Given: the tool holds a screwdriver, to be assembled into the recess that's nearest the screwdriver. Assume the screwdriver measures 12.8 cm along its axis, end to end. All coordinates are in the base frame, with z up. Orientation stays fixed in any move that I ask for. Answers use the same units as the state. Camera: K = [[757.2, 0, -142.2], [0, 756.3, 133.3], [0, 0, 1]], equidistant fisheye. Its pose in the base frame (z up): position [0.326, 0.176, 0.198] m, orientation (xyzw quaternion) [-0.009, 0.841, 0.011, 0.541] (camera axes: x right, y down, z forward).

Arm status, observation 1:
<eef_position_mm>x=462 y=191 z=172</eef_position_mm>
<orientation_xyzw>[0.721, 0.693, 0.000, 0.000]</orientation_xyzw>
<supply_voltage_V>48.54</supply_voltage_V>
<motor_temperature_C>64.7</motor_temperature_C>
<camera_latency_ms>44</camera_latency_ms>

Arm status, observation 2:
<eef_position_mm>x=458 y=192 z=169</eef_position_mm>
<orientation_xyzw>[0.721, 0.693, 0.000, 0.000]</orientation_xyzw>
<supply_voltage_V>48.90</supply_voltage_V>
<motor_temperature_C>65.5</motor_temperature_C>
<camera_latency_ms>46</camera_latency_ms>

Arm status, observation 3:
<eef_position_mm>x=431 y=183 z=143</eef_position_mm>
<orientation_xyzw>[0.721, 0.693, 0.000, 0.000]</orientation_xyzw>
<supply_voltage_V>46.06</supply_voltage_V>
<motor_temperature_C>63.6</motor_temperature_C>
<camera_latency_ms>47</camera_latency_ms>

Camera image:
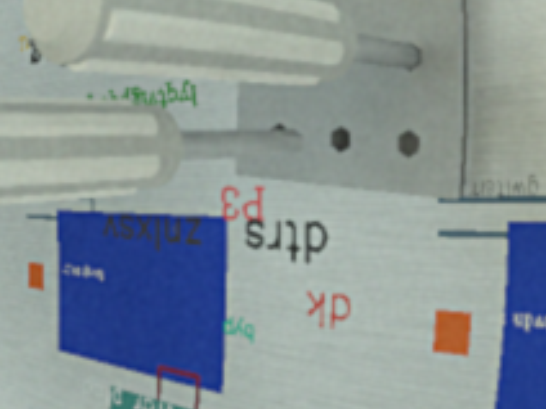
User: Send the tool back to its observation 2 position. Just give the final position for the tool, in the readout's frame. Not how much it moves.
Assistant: x=458 y=192 z=169
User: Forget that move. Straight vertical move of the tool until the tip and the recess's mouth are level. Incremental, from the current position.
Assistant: x=0 y=0 z=-22
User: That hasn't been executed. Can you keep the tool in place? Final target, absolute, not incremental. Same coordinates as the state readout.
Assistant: x=431 y=183 z=143
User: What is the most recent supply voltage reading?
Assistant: 46.06 V
